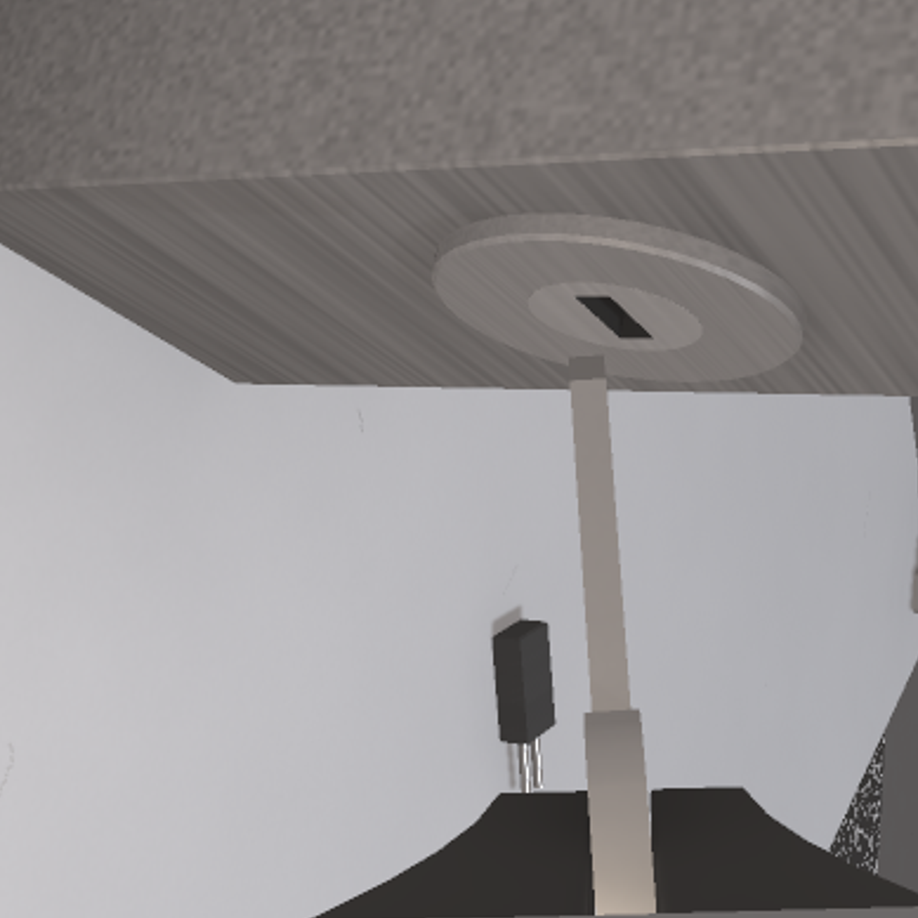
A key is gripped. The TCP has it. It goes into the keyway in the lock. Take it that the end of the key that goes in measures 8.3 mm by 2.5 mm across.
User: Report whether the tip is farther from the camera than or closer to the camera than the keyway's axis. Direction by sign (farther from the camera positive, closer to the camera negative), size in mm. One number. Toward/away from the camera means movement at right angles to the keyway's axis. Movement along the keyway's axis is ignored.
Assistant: -13.5
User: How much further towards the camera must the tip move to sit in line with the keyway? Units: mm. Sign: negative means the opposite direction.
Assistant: -13.5
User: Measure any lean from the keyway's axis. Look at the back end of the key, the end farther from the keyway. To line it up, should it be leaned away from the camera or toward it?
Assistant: Away
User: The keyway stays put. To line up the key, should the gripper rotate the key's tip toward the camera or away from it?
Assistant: Rotate the tip 5.0° toward the camera.
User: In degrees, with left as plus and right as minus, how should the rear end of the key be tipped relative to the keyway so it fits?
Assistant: +13.5°
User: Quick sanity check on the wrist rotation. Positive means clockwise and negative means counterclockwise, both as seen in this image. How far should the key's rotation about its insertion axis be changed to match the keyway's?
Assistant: -24.2°
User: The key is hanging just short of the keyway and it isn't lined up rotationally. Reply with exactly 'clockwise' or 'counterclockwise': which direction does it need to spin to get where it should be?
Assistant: counterclockwise
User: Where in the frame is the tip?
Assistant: (586, 363)
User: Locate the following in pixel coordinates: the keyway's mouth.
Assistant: (614, 317)
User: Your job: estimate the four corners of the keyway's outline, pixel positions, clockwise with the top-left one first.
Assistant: (573, 295), (609, 295), (655, 338), (620, 338)
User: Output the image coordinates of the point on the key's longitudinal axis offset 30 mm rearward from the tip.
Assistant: (616, 786)
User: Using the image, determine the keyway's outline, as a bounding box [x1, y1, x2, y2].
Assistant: [573, 295, 655, 338]
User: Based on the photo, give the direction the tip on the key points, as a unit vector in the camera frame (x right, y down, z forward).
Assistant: [-0.06, -0.92, 0.39]
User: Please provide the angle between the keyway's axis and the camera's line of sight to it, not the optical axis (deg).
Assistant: 69.9 degrees
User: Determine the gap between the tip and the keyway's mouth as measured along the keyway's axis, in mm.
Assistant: 8.8 mm
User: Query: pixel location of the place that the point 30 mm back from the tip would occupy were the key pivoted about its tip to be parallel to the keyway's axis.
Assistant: (507, 784)
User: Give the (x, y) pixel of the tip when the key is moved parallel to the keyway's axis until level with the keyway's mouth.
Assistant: (607, 251)
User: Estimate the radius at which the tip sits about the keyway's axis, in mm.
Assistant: 13.6 mm
